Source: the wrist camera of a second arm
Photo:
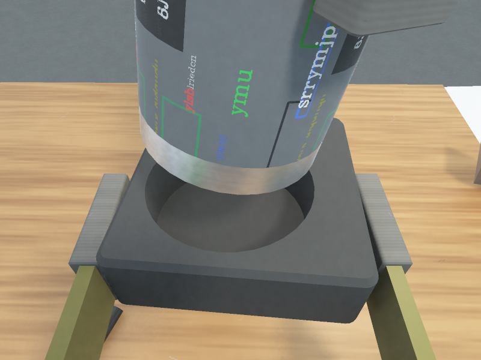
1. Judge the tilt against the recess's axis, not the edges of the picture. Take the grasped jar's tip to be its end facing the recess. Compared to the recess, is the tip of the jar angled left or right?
Left.

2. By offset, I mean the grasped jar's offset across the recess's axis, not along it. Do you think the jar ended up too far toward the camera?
Yes

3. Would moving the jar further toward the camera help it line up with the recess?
No
